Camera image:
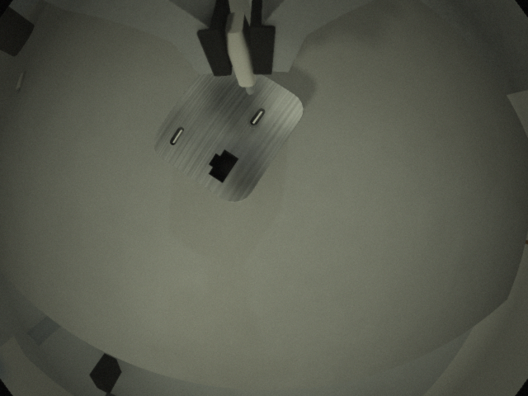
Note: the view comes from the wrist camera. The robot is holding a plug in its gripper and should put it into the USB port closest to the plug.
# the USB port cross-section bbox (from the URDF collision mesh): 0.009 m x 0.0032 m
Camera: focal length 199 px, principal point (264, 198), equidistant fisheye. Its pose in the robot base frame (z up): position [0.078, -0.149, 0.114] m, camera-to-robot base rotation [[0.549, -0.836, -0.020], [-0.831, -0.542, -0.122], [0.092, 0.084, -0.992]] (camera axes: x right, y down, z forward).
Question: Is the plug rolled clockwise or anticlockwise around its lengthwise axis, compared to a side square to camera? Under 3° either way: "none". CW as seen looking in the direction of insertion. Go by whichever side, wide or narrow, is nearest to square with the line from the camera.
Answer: clockwise

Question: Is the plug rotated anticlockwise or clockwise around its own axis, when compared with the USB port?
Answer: anticlockwise

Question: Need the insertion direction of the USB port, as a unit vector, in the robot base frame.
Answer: [0.00, 0.00, -1.00]

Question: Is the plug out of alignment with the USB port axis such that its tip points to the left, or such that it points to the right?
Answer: right

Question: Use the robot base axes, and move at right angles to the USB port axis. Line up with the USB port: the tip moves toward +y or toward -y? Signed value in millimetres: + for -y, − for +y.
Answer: 5.8

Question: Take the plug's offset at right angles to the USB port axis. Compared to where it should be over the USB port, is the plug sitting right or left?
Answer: left

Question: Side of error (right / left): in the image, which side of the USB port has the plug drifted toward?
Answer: Left

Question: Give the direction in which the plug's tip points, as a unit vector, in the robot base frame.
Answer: [0.00, -0.19, -0.98]

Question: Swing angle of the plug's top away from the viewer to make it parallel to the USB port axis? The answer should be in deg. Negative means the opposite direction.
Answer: -5

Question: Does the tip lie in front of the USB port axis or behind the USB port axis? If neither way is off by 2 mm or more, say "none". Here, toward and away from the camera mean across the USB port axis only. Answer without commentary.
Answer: behind

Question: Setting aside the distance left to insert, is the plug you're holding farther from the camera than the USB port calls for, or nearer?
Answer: Farther

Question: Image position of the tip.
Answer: (250, 85)

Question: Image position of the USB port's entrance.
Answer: (257, 116)

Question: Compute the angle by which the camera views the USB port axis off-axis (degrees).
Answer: 19°

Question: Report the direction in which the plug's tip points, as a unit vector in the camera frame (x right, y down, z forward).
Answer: [0.07, 0.02, 1.00]

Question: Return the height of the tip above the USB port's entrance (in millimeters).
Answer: 19.9 mm

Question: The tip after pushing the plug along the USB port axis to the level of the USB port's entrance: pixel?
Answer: (249, 105)

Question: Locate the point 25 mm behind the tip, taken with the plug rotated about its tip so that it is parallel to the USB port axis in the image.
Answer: (254, 38)

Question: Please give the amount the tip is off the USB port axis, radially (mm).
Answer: 6.2 mm
